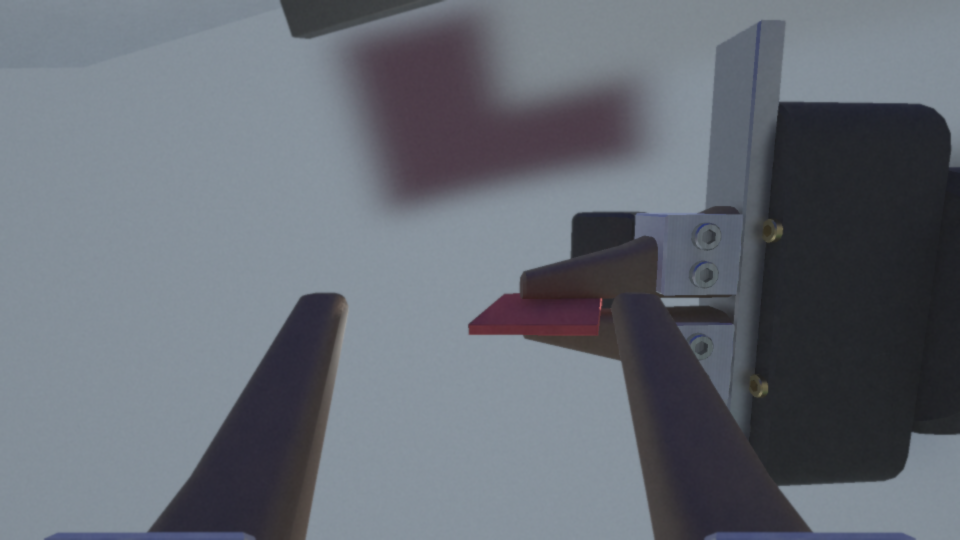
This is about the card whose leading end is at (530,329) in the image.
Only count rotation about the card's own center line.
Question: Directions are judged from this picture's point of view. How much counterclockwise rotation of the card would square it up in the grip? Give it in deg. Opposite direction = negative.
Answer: -4
